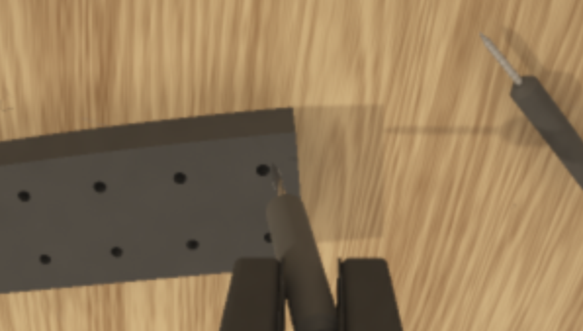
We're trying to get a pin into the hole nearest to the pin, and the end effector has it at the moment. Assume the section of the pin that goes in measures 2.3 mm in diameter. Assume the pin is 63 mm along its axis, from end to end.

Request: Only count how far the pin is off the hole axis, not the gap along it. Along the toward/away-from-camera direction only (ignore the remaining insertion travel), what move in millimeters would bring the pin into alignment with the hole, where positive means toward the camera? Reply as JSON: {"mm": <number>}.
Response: {"mm": -3.1}
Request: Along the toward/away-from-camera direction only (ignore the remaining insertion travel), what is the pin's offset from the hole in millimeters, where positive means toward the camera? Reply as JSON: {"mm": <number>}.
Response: {"mm": 3.1}
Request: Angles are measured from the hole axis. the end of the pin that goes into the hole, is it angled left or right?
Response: left
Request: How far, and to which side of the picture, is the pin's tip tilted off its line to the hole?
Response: 6° to the left
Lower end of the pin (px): (272, 164)
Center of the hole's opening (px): (263, 170)
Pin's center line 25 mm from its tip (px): (288, 221)
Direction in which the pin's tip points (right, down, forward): [-0.18, -0.62, 0.76]
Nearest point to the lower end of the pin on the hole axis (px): (263, 175)
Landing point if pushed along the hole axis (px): (272, 159)
